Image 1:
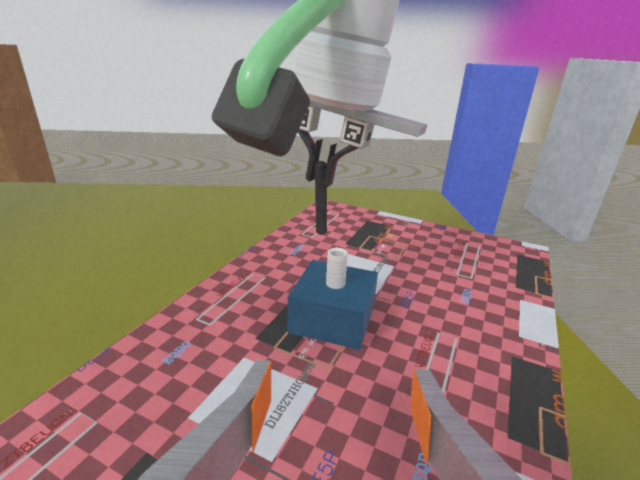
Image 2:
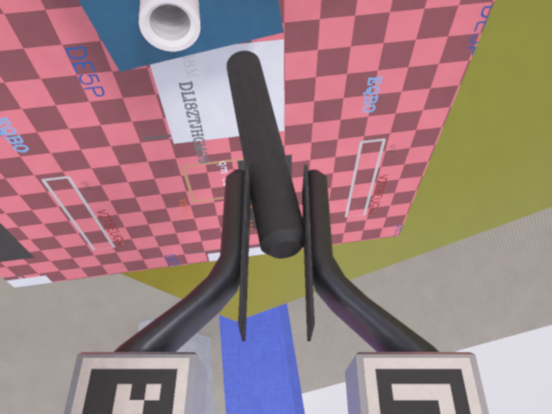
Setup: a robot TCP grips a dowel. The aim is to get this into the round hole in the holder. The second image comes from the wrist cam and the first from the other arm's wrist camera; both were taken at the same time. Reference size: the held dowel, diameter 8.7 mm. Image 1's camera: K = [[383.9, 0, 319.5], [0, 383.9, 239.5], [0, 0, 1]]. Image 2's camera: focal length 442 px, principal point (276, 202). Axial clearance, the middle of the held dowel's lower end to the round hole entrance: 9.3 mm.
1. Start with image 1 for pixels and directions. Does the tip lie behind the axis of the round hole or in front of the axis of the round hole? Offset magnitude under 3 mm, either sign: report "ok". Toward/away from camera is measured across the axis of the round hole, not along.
Behind
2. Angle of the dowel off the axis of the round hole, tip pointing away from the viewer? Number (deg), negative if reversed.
1
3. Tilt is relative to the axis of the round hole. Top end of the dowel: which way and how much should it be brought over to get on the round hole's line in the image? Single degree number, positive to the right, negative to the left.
3°
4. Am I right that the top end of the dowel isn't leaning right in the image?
Yes
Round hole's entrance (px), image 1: (337, 252)
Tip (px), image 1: (321, 233)
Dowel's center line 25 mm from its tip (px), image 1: (321, 203)
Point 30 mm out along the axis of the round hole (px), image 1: (340, 215)
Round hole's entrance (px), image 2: (170, 25)
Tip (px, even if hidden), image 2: (242, 62)
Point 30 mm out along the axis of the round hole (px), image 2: (170, 107)
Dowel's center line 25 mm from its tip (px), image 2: (258, 129)
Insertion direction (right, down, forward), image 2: [-0.14, -0.81, 0.57]
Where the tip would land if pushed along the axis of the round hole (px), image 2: (239, 40)
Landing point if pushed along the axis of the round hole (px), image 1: (321, 243)
